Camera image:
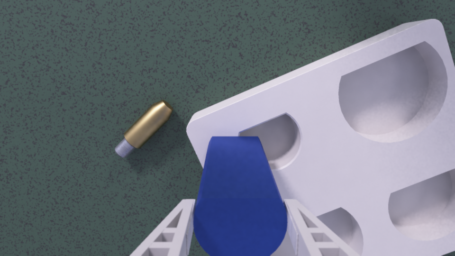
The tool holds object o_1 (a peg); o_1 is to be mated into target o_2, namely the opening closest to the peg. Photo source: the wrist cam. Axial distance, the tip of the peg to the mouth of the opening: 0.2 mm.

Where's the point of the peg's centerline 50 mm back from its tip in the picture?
[237, 179]
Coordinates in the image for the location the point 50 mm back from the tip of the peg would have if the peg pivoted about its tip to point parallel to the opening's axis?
[237, 179]
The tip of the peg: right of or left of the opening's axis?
Left
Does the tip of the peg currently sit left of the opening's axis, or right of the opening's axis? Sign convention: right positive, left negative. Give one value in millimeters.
-23.3
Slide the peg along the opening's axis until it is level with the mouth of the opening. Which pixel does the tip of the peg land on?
[234, 151]
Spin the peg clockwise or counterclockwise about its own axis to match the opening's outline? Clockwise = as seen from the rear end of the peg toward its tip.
Counterclockwise
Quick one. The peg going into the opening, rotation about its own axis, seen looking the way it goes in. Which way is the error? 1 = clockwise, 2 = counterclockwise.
1
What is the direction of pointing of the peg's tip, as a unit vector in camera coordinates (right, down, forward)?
[0.00, -0.22, 0.98]
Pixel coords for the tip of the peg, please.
[234, 151]
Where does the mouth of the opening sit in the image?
[269, 140]
